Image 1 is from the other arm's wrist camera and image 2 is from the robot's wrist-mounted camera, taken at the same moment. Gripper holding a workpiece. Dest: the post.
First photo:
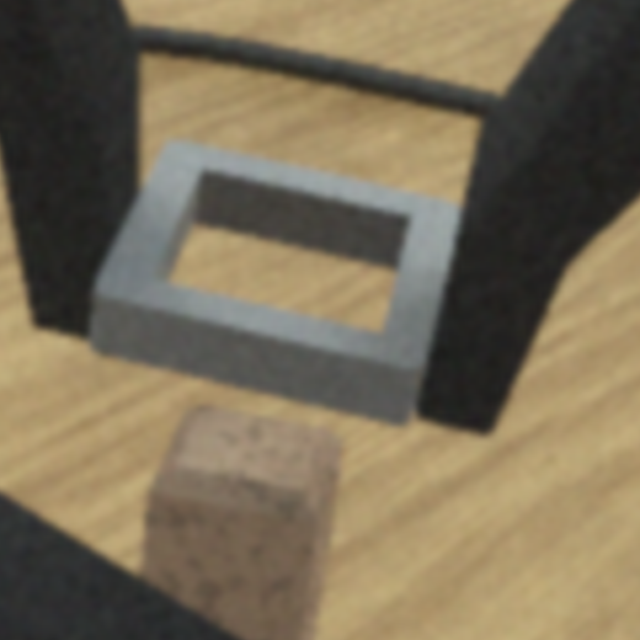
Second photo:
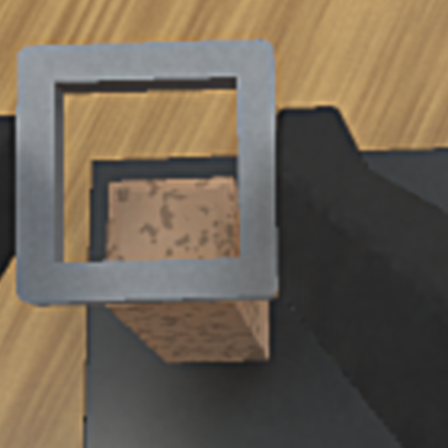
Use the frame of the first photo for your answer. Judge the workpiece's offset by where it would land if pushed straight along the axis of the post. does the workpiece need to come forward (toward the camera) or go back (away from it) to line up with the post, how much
forward, 3.9 mm

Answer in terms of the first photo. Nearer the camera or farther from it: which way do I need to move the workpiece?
Nearer the camera.

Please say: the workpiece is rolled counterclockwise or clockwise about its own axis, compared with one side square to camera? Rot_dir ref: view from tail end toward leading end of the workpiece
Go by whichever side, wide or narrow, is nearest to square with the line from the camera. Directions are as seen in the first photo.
Clockwise

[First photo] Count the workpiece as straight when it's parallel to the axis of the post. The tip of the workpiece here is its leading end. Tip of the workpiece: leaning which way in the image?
Left

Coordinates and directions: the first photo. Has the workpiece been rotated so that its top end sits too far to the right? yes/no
yes

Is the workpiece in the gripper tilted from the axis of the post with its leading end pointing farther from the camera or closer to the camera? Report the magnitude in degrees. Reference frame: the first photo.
Farther, 7.4°
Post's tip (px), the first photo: [251, 446]
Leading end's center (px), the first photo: [277, 304]
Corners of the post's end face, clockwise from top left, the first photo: [203, 404], [324, 427], [303, 490], [175, 465]
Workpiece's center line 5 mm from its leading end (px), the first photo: [285, 259]
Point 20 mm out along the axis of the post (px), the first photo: [273, 255]
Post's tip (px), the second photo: [167, 237]
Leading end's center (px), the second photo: [152, 178]
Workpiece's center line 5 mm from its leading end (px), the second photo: [147, 171]
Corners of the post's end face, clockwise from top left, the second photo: [120, 192], [215, 189], [215, 283], [118, 286]
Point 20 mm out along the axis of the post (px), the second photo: [139, 195]
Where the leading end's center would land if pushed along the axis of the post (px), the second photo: [170, 206]
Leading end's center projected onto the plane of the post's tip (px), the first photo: [262, 427]
